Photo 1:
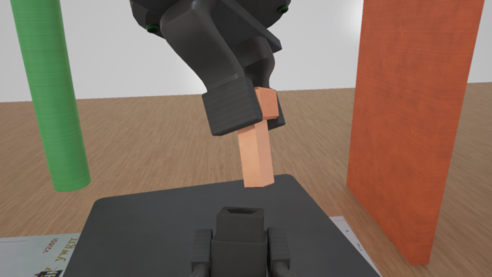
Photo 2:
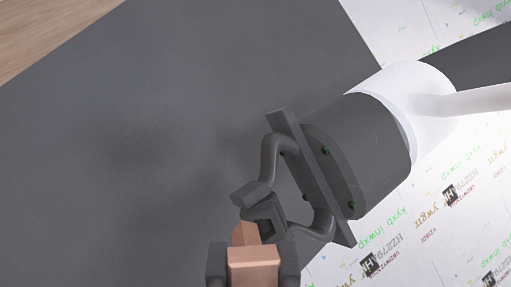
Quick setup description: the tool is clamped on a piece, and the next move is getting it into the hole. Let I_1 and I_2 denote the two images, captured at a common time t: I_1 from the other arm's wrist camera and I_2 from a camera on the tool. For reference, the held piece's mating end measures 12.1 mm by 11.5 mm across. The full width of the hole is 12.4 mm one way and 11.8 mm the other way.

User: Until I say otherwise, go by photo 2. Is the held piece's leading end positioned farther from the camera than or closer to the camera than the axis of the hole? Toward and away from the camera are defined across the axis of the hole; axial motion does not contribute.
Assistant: closer
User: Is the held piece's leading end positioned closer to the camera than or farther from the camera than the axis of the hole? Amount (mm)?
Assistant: closer, 2 mm
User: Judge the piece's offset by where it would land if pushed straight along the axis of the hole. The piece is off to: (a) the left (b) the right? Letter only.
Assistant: a
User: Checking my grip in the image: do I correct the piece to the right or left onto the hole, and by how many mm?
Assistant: Right, 8 mm
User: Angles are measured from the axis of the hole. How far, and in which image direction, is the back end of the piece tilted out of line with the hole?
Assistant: 9° to the right
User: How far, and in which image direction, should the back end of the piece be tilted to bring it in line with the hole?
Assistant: 9° to the left
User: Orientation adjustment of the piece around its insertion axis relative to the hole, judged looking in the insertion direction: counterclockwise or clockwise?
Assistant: counterclockwise
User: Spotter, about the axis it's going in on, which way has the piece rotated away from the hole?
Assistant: Clockwise
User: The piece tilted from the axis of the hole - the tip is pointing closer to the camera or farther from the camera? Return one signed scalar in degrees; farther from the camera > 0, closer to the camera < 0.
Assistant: -5
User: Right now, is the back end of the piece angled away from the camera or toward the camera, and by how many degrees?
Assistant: Away from the camera, 5 degrees
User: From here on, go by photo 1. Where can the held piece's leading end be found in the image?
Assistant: (258, 185)
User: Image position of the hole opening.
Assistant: (241, 211)
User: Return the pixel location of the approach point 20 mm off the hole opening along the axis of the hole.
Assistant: (243, 158)
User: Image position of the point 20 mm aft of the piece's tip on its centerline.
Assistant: (252, 135)
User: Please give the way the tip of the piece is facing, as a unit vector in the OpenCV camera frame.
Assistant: [0.13, 0.99, 0.05]
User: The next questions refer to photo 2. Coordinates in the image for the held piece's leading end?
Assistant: (245, 231)
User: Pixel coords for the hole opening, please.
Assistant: (263, 229)
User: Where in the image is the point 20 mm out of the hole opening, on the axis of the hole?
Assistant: (262, 248)
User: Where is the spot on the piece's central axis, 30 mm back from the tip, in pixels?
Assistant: (252, 272)
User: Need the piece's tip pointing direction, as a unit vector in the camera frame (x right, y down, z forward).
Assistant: [-0.11, -0.26, 0.96]
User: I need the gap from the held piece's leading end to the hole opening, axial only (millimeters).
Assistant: 9 mm
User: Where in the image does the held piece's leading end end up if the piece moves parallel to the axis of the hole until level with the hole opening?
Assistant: (246, 223)
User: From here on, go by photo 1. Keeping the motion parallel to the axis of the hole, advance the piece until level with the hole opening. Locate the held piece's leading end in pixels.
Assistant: (257, 208)
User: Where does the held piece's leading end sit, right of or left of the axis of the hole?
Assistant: right
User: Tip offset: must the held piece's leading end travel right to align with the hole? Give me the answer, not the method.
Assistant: no
